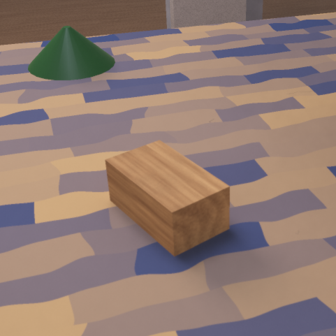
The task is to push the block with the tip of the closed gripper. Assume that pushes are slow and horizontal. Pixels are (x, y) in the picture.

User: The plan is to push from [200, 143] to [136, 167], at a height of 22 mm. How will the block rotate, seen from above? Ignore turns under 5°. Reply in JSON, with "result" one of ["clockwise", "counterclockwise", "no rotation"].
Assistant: {"result": "counterclockwise"}
